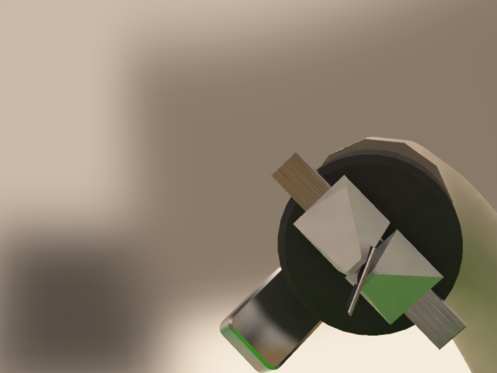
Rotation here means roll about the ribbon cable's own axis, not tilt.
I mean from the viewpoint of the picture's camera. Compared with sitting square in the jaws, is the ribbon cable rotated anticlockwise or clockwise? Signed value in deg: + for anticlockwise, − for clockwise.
25
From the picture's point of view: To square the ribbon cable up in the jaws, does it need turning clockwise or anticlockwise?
Clockwise
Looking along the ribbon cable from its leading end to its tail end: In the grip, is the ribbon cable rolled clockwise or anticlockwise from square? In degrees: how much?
Anticlockwise, 25°
